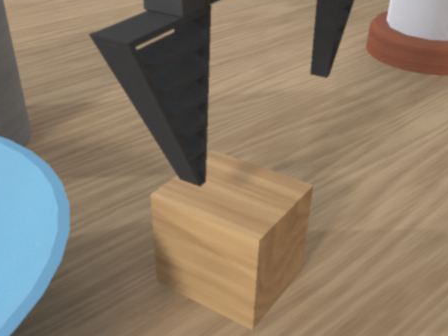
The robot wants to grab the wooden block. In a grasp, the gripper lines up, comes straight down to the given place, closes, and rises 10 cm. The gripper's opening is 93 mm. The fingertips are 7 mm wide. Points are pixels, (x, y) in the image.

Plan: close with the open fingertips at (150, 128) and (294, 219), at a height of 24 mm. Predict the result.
A finger hits the wooden block on the way in.
